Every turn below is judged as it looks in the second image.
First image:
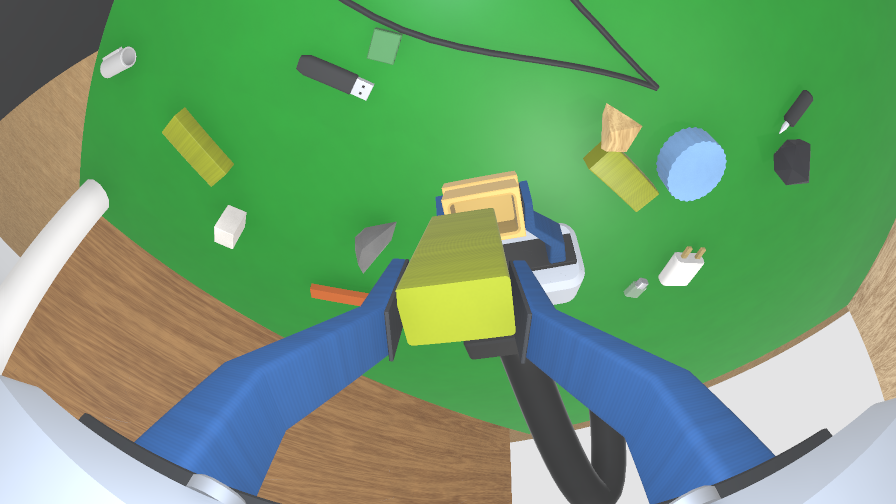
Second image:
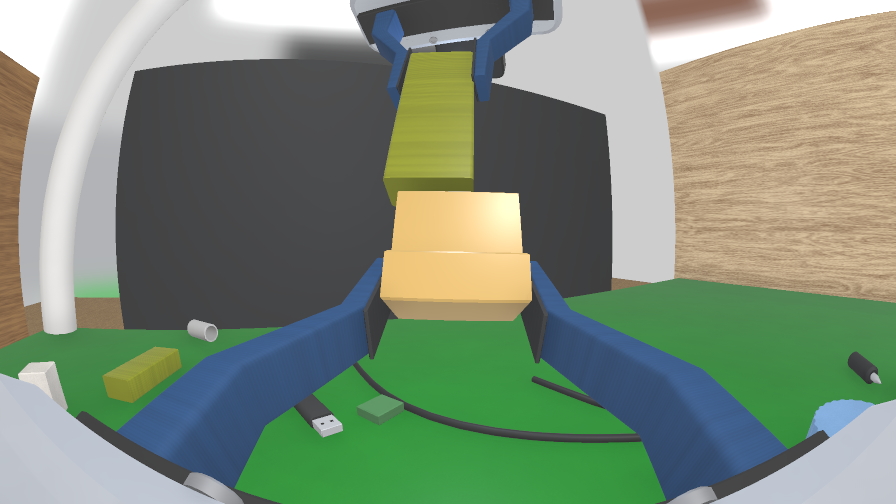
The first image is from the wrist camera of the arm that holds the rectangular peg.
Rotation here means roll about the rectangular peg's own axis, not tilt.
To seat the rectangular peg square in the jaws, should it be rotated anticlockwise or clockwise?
anticlockwise

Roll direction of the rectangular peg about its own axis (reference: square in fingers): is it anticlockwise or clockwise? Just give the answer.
clockwise
